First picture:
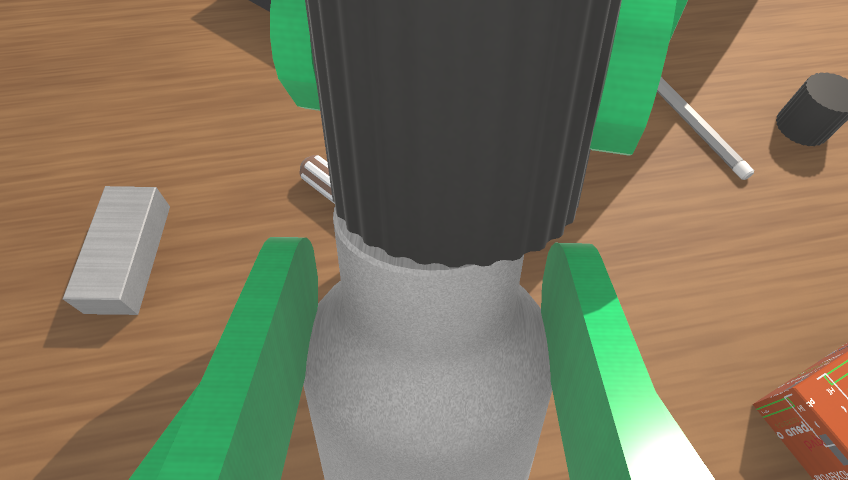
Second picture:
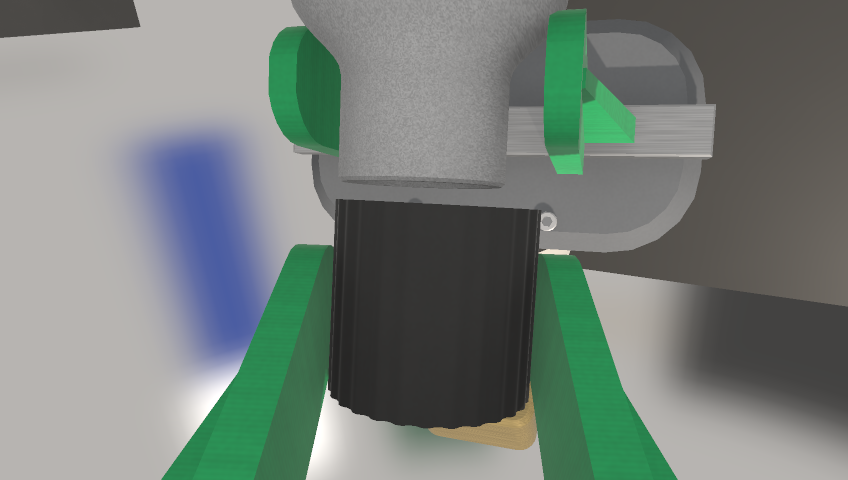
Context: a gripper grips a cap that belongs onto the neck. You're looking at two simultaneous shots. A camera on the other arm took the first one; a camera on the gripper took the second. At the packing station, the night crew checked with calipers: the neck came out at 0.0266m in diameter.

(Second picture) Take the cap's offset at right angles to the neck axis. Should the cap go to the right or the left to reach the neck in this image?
The left
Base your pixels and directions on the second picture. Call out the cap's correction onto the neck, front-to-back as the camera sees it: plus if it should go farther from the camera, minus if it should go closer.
+1 mm
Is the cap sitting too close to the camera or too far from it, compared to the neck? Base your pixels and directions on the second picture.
Too close
